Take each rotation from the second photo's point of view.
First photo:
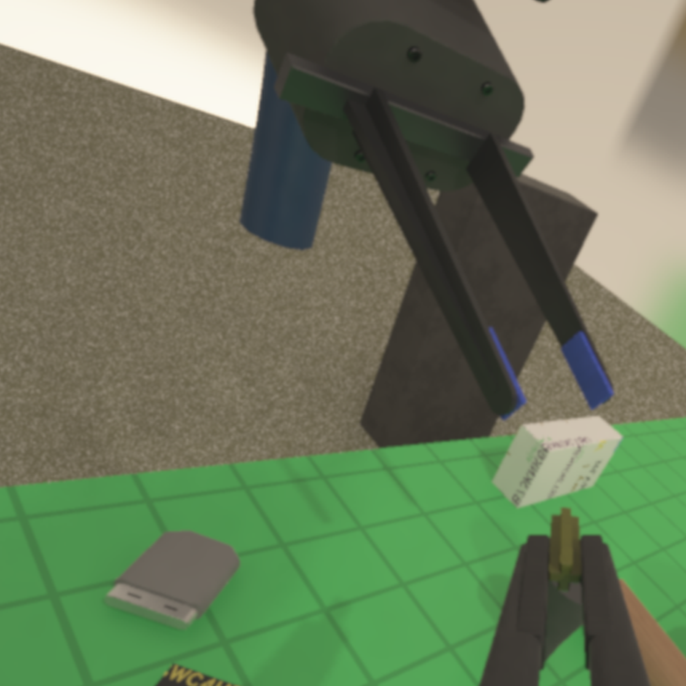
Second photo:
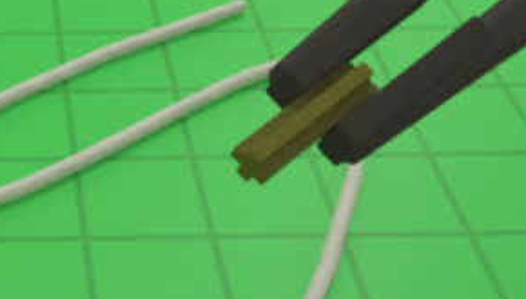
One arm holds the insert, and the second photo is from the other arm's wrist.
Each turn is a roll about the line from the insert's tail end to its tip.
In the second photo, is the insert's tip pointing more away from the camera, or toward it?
toward
